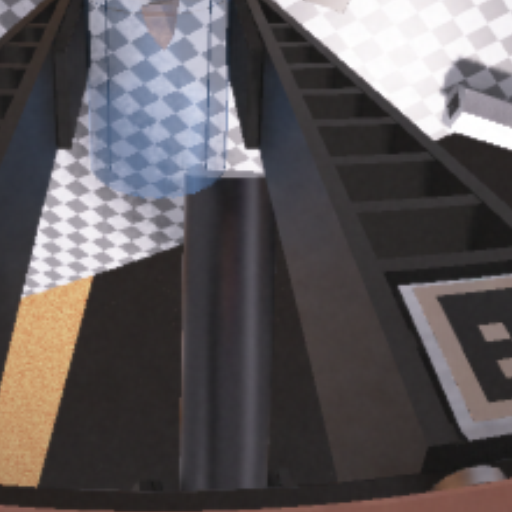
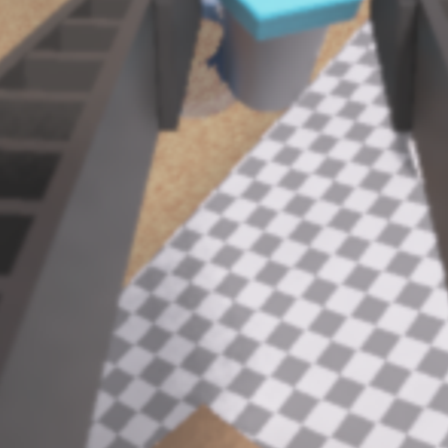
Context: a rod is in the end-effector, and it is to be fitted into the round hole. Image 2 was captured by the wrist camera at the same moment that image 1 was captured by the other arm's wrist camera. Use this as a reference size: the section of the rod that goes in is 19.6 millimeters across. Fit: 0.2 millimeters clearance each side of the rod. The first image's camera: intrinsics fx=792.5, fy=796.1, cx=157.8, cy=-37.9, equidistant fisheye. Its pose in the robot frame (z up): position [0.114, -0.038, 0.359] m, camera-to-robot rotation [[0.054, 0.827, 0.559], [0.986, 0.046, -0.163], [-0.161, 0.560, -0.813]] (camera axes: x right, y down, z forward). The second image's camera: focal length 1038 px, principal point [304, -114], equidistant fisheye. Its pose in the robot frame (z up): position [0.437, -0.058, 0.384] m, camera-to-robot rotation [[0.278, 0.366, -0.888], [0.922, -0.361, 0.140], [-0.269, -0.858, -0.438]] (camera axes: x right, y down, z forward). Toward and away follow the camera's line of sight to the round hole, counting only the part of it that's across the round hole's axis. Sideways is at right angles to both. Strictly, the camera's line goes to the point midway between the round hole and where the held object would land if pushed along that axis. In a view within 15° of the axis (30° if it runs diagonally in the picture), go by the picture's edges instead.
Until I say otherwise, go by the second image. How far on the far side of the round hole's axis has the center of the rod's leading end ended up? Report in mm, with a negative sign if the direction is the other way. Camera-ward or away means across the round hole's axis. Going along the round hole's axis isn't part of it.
7
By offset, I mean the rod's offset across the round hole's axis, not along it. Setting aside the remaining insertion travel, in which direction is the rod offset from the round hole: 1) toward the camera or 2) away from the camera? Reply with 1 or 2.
2
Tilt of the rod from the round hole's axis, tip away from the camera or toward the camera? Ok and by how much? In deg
away, 26.3 deg
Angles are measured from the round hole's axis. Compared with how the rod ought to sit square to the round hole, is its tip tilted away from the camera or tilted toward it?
Away from the camera
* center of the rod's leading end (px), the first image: [230, 174]
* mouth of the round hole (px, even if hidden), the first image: [158, 162]
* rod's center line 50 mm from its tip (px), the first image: [226, 396]
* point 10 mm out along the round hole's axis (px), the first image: [158, 203]
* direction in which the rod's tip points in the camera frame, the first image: [0.01, -0.98, 0.19]
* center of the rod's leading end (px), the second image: [267, 69]
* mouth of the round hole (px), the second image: [195, 61]
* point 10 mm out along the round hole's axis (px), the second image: [199, 72]
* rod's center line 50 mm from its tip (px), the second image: [276, 13]
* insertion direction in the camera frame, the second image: [-0.18, -0.08, 0.98]
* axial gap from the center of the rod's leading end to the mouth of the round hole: 5 mm
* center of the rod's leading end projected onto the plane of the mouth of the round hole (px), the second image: [264, 64]
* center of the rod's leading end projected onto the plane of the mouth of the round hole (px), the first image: [231, 152]
